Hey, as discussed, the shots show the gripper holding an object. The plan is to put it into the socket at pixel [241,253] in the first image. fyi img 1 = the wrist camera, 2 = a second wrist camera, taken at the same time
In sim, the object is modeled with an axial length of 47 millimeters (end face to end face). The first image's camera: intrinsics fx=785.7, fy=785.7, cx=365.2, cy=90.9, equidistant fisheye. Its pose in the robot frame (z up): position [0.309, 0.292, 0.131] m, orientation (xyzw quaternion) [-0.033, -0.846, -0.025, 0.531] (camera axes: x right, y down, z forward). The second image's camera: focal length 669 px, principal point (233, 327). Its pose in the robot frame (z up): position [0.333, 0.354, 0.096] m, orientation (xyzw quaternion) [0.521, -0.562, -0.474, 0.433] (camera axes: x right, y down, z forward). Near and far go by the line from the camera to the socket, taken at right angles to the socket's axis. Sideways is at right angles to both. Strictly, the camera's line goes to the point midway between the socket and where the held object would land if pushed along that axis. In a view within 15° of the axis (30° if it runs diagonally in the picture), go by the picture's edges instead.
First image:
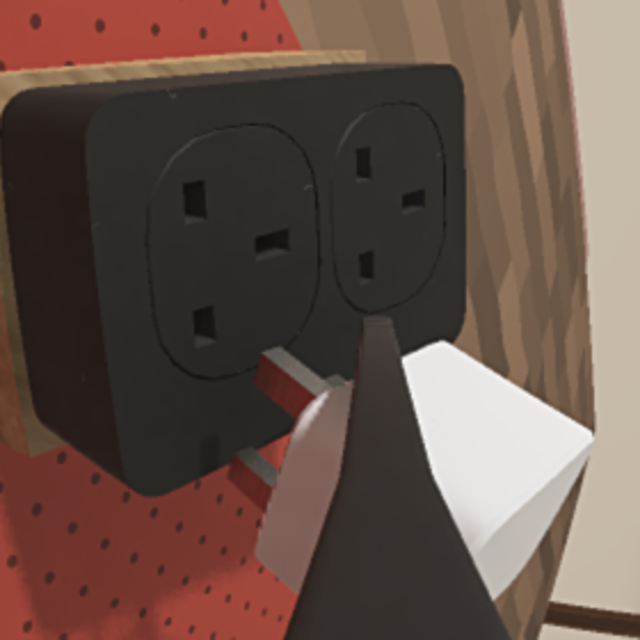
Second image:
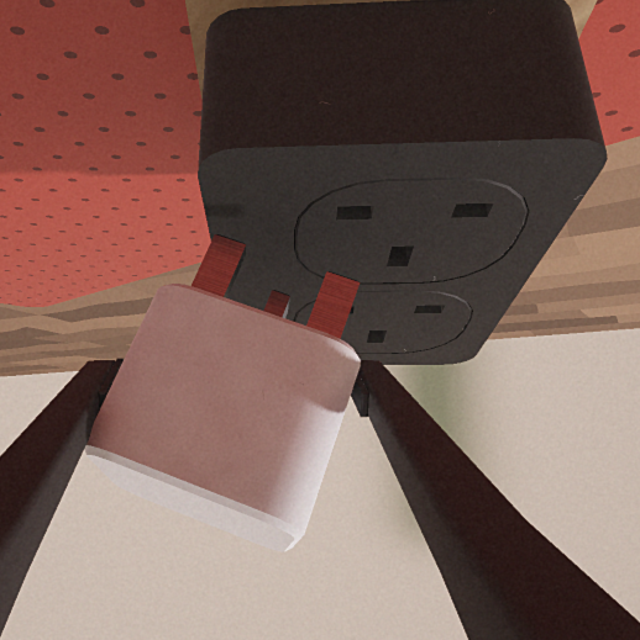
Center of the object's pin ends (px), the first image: (289, 398)
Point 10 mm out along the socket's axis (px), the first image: (281, 263)
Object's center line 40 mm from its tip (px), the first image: (470, 535)
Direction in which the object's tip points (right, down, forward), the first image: [-0.73, -0.36, 0.58]
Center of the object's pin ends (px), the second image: (283, 283)
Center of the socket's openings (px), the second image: (405, 238)
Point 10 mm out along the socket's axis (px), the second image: (409, 281)
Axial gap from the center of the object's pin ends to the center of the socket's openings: 10.4 mm
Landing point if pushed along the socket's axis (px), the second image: (282, 238)
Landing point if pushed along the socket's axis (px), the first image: (249, 382)

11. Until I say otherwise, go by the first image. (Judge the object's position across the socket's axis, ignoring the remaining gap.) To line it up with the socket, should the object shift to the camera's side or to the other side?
the camera's side

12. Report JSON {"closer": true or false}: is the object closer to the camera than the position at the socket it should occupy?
{"closer": false}

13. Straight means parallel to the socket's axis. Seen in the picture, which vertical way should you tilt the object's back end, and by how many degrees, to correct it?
Up, 17°

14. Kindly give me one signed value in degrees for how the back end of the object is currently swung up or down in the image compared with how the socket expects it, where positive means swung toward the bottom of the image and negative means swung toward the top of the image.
+17°

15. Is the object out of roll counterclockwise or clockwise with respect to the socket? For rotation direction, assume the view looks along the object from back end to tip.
Clockwise

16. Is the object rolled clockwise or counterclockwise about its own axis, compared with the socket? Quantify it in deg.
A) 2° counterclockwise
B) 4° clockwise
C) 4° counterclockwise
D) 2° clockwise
B

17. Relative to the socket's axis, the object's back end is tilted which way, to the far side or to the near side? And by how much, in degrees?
Far side, 10°

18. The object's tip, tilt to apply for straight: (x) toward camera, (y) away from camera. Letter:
y

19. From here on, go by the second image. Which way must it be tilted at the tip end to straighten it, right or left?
left

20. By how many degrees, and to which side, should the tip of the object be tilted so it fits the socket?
19° to the left
